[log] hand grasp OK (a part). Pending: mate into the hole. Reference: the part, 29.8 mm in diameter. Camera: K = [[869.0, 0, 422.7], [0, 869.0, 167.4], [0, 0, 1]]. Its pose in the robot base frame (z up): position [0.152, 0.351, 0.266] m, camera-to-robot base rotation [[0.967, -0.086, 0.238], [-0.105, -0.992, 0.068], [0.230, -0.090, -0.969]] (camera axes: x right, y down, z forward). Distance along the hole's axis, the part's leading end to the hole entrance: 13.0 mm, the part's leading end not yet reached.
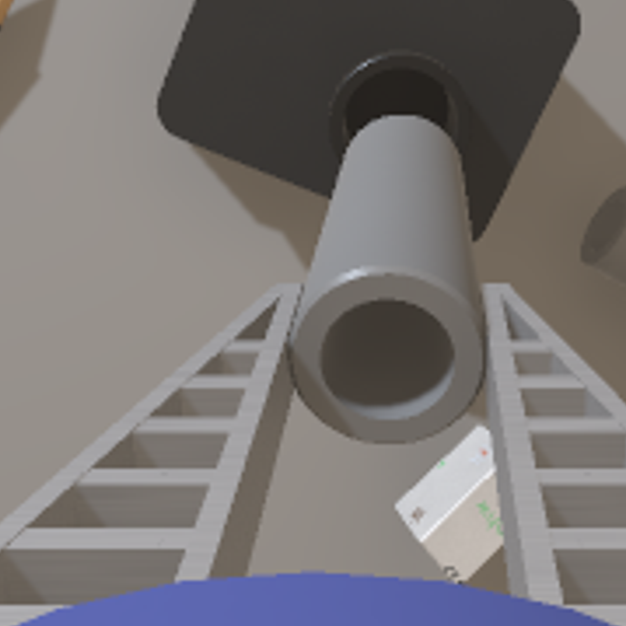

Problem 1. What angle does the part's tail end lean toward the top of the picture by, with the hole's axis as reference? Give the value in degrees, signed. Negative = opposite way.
-2
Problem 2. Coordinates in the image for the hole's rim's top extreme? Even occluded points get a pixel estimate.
(400, 68)
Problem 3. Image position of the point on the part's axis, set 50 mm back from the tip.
(396, 248)
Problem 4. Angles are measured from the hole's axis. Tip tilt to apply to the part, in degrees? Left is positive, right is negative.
+5°
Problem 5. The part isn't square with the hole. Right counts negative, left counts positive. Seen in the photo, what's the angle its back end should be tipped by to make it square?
-5°
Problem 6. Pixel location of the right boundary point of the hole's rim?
(458, 124)
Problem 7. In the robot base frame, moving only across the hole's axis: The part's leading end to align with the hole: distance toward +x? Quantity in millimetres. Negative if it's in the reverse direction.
0.7
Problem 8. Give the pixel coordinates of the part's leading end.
(402, 172)
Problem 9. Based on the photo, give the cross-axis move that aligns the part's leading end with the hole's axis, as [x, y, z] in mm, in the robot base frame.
[0.7, 8.6, 3.1]
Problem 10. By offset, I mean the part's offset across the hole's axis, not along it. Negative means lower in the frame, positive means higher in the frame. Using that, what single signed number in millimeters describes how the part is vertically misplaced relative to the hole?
-9.2 mm
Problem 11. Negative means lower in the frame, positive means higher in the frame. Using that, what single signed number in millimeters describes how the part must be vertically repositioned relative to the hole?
+9.2 mm
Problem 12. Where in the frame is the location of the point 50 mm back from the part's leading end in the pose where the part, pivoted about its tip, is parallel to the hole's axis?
(418, 238)
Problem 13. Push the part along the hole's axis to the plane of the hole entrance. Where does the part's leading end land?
(399, 159)
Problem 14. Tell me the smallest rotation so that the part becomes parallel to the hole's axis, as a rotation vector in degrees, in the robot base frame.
[-2, 5, 1]
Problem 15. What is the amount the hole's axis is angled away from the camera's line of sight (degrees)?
12°
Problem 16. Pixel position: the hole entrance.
(400, 125)
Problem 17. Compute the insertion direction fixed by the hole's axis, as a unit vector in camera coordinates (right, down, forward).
[-0.09, -0.25, 0.96]
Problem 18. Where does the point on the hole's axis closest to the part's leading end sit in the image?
(404, 136)
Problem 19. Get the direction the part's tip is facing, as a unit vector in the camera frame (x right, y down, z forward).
[0.00, -0.29, 0.96]
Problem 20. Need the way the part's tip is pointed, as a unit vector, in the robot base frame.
[0.25, 0.35, -0.90]
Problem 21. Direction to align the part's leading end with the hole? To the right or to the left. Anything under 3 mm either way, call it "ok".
ok
